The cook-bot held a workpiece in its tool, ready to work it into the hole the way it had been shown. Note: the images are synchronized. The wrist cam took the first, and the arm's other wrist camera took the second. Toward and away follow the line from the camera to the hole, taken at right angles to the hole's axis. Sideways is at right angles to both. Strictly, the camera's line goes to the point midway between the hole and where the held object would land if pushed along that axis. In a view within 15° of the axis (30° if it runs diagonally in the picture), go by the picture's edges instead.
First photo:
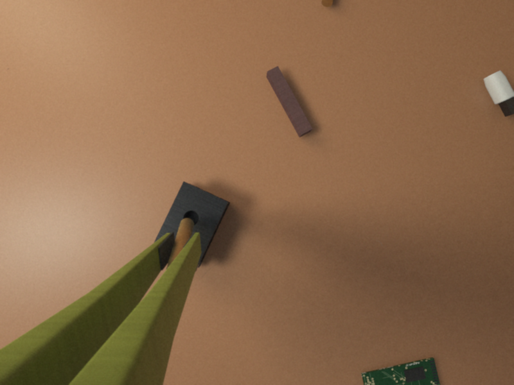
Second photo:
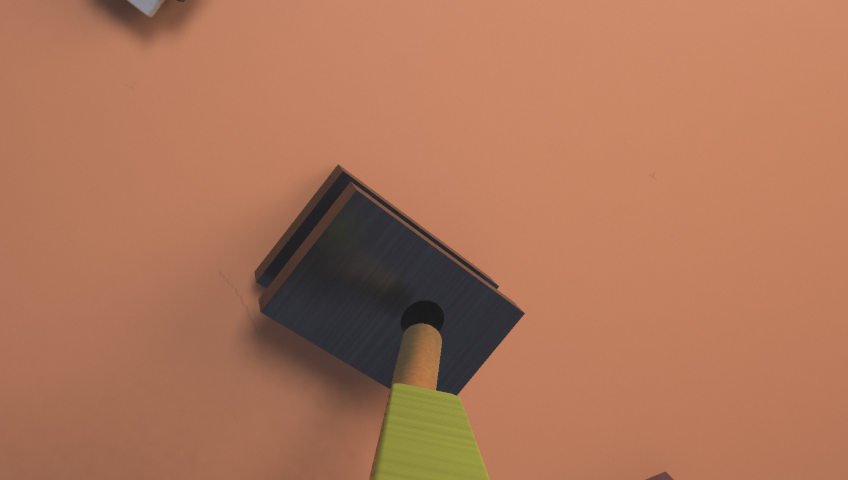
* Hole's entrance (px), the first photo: x=190, y=218
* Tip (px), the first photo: x=187, y=224
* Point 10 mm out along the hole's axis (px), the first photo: x=187, y=218
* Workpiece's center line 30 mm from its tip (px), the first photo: x=181, y=246
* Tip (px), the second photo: x=422, y=341
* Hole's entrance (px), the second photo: x=422, y=321
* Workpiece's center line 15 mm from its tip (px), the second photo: x=415, y=379
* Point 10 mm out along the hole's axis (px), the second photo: x=435, y=341
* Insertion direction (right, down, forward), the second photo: [-0.27, -0.32, 0.91]
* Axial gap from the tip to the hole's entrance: 11.1 mm
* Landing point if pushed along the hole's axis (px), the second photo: x=408, y=318
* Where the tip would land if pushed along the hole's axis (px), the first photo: x=190, y=223

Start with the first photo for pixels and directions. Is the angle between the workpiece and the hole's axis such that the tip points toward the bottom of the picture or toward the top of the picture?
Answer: Up

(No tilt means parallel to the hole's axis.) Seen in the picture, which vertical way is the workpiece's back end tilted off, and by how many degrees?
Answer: Down, 20°

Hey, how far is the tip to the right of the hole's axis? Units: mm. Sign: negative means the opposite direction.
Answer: -0.1

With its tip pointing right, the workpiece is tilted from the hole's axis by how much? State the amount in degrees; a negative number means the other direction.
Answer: -7

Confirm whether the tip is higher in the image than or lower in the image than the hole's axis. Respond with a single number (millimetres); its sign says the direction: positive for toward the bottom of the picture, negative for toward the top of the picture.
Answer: 3.5

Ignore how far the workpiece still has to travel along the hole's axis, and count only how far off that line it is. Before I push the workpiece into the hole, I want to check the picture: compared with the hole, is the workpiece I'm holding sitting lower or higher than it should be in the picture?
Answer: lower
